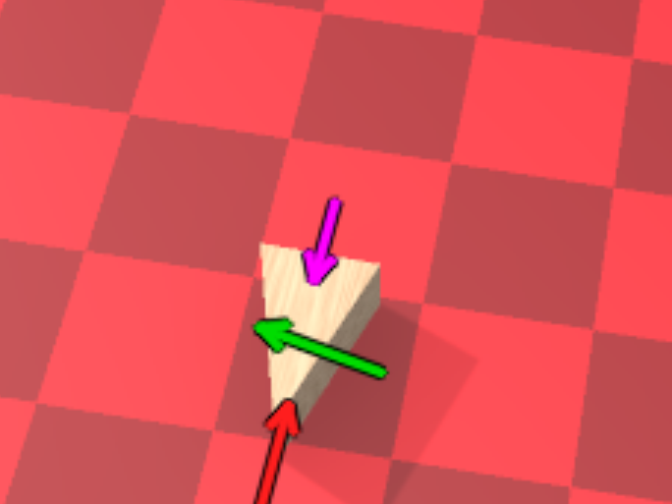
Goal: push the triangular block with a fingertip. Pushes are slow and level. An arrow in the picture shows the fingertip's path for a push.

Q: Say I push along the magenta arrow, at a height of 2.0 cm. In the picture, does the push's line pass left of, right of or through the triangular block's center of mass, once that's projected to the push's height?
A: Through it

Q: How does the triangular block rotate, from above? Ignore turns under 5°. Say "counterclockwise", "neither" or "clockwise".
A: neither
